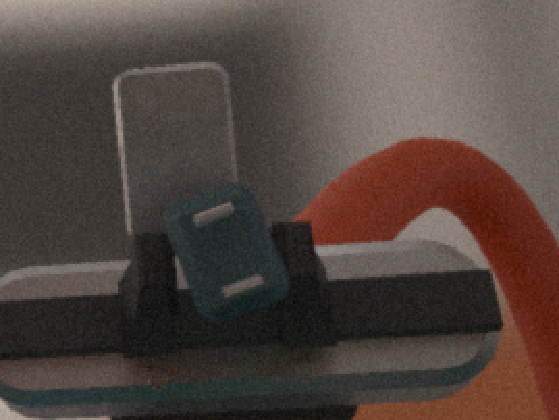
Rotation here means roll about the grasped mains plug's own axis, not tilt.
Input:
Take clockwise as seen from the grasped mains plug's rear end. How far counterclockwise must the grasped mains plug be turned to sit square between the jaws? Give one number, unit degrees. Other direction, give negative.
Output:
17
